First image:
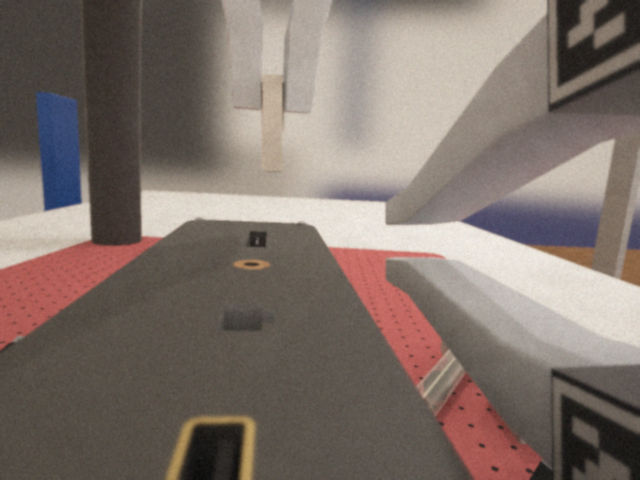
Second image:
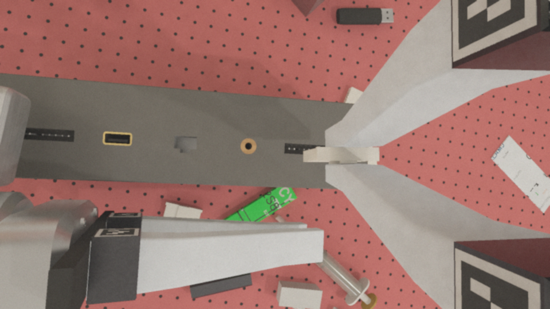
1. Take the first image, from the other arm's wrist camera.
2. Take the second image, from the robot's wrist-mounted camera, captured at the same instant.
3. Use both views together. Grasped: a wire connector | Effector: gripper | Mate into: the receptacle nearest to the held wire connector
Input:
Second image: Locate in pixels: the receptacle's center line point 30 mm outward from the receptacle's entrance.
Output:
(324, 148)

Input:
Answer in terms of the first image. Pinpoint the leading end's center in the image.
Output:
(271, 169)

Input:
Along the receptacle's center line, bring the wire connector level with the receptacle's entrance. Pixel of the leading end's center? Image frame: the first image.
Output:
(269, 236)

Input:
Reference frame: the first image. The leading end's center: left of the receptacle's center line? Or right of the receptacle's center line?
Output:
Right

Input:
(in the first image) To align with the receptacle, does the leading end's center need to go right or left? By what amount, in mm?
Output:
Left, 4 mm

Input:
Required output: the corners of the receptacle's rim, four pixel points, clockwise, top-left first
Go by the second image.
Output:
(284, 143), (329, 145), (329, 155), (284, 153)

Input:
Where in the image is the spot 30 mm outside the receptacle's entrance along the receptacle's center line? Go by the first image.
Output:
(259, 145)

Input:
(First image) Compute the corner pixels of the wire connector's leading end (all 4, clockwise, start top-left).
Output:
(262, 167), (277, 168), (282, 172), (264, 171)

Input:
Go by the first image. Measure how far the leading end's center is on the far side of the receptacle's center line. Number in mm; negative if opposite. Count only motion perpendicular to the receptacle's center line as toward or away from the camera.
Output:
5

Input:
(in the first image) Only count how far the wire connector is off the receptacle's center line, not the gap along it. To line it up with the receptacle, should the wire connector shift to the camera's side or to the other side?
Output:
the camera's side

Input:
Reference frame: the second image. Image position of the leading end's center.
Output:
(328, 156)

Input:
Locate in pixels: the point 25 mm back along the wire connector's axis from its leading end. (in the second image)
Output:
(346, 154)

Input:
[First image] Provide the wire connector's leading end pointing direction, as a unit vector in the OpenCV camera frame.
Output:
[-0.01, 0.98, 0.21]

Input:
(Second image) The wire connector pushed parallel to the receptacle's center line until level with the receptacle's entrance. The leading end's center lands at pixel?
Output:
(315, 156)

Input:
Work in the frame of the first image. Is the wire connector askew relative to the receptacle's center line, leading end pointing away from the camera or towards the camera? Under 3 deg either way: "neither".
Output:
neither

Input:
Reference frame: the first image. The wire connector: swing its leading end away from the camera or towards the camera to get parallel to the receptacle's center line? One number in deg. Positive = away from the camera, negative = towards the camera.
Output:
-1

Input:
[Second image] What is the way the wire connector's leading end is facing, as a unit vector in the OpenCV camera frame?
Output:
[-0.16, 0.05, 0.99]

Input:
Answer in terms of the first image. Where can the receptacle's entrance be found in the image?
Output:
(257, 238)

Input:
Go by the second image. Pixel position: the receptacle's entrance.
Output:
(307, 149)

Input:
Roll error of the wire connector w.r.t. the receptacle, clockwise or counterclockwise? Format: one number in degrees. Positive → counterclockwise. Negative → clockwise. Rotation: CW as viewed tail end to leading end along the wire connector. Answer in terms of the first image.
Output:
3

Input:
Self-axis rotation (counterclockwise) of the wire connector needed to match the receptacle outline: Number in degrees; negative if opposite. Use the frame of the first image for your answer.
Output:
-3

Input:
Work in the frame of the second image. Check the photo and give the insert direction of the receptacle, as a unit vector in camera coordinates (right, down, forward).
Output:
[-0.18, 0.00, 0.98]

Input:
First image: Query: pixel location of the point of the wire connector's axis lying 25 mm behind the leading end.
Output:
(270, 90)
